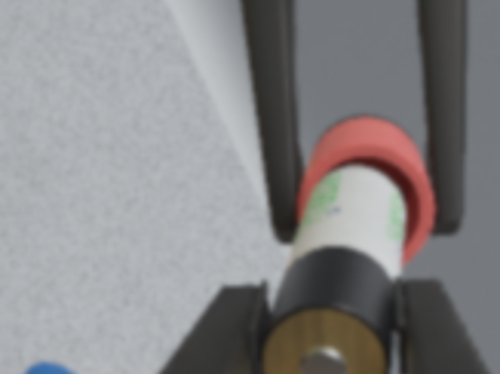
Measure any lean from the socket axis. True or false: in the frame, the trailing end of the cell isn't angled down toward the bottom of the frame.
False
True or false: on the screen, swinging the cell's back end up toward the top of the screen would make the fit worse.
False
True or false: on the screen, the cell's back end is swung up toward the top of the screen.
False
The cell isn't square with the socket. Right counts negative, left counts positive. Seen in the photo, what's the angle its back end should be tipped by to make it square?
-4°
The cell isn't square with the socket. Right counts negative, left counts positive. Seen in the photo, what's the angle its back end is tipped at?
4°
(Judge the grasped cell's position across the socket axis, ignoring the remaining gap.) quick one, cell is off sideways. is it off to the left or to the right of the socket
to the left
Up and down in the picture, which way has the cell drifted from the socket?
Up
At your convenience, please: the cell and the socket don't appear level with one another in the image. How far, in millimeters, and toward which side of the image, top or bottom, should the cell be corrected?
Toward the bottom, 1 mm
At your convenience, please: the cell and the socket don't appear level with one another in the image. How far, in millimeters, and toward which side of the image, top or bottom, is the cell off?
Toward the top, 1 mm
